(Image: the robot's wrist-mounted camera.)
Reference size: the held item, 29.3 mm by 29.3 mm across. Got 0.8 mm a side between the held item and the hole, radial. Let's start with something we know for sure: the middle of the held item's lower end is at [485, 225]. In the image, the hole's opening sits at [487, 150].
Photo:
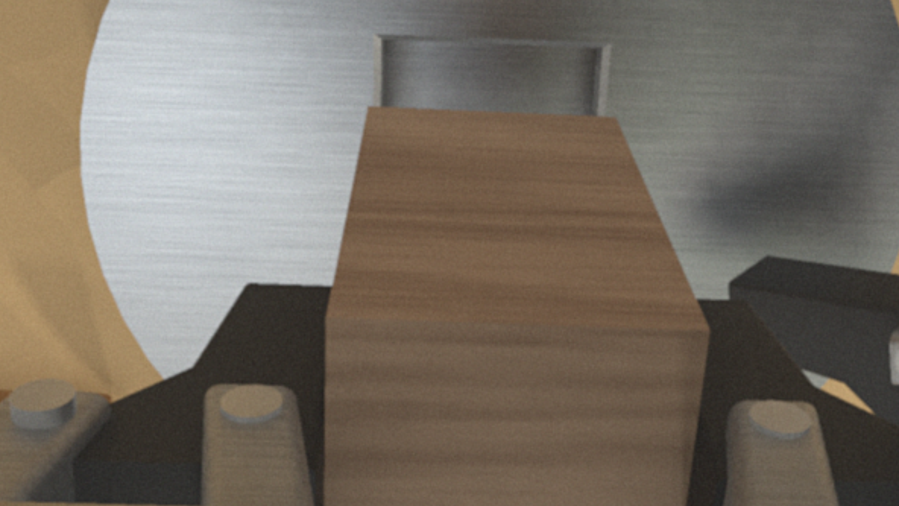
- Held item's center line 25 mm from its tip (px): [493, 321]
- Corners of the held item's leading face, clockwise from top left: [367, 106], [615, 117], [594, 336], [363, 328]
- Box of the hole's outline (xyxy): [378, 41, 603, 252]
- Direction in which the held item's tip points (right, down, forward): [-0.04, -0.35, 0.93]
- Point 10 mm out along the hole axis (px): [488, 175]
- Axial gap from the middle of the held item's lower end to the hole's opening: 27.2 mm
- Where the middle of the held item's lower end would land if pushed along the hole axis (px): [482, 151]
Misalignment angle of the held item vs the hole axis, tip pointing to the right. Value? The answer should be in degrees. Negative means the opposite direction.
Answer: -1.0
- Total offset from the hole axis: 0.7 mm
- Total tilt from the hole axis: 1.0°
